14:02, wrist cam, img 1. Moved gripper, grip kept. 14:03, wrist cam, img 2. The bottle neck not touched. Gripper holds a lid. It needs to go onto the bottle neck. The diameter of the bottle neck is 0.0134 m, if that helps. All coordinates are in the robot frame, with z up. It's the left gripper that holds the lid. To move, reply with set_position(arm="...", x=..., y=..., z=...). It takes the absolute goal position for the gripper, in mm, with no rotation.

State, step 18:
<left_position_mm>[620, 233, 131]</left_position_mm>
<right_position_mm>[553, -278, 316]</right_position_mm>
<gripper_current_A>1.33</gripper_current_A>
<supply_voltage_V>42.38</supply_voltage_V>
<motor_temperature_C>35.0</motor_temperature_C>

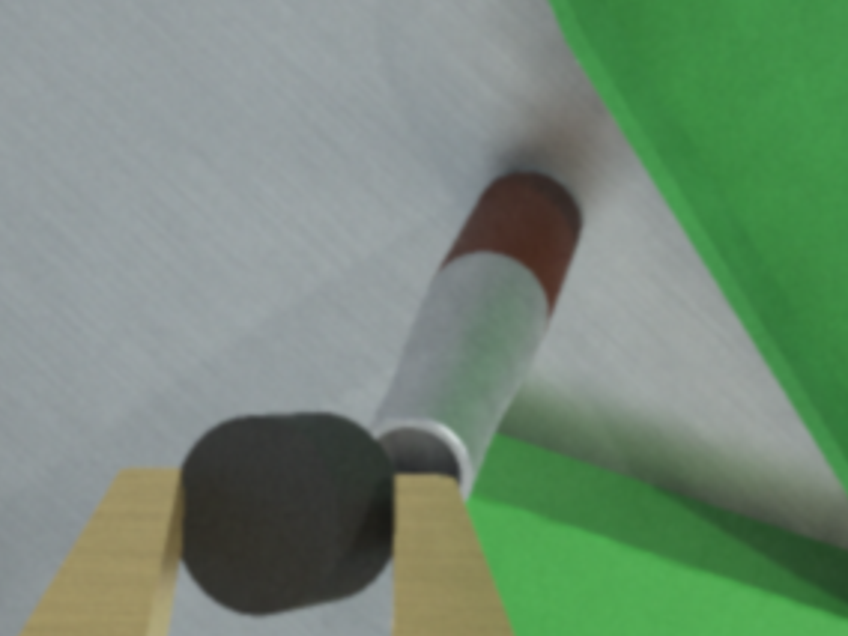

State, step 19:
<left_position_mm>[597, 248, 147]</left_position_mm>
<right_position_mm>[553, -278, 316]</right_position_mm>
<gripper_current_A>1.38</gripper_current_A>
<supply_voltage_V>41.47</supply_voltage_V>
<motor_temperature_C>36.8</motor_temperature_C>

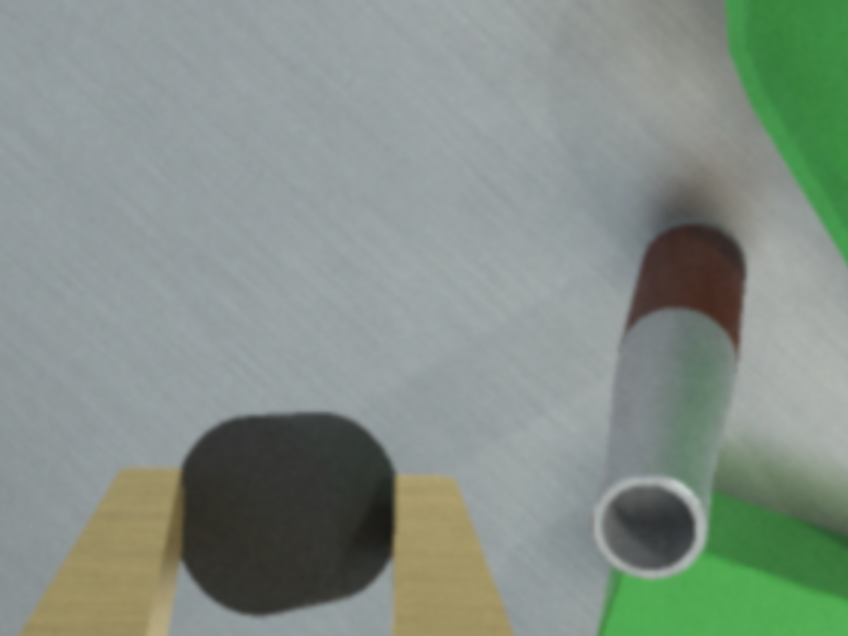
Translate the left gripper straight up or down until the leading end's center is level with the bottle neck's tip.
set_position(arm="left", x=597, y=248, z=106)

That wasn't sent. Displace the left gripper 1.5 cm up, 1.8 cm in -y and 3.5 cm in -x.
set_position(arm="left", x=562, y=230, z=162)
